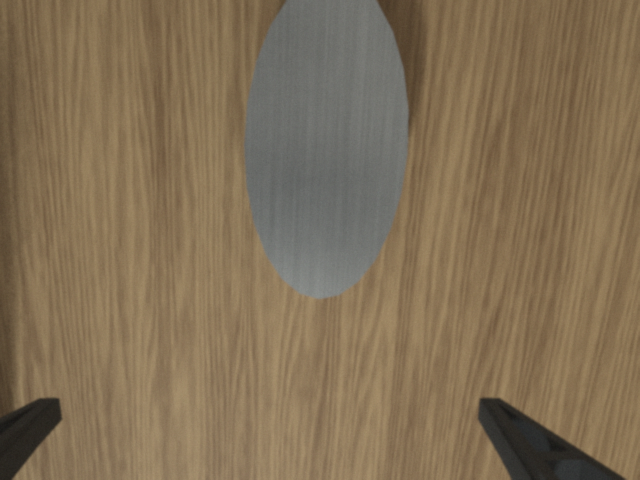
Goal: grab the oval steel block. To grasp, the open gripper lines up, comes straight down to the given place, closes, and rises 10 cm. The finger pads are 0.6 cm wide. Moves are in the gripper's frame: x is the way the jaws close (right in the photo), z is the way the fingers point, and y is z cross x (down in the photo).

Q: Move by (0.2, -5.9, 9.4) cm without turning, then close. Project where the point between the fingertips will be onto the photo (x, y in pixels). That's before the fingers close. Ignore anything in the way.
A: (296, 142)

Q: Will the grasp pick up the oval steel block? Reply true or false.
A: true
